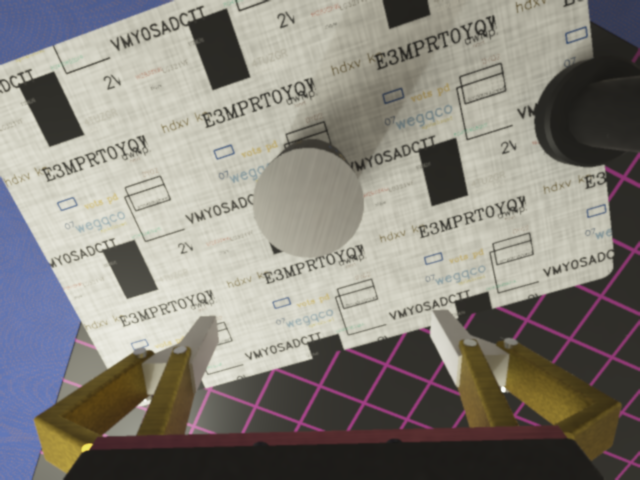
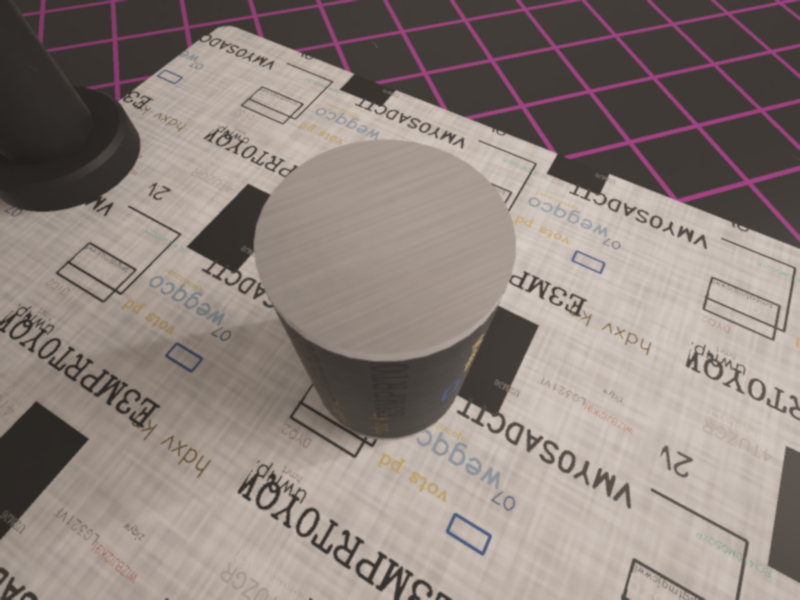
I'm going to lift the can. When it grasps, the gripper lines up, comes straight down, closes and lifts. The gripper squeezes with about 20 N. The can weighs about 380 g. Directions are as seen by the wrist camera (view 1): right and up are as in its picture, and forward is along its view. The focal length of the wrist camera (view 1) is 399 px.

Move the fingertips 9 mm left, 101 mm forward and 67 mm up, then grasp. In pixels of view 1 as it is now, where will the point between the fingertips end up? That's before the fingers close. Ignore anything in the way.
(309, 200)

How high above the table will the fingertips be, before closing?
91 mm

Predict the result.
It's held firmly, and lifts cleanly.
